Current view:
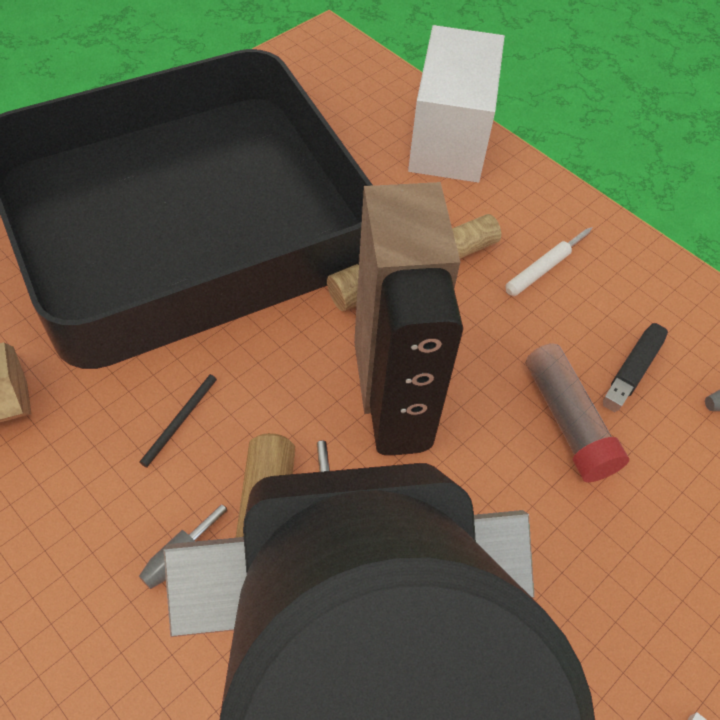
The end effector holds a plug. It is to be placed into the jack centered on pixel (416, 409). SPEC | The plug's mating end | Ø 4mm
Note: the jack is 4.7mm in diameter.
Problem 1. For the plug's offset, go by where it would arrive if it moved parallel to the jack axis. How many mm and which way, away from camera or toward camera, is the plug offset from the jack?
6.7 mm away from the camera.
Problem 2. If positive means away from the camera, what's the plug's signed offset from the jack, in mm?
+6.7 mm
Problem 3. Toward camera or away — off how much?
6.7 mm away from the camera.
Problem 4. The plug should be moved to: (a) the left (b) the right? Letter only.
b
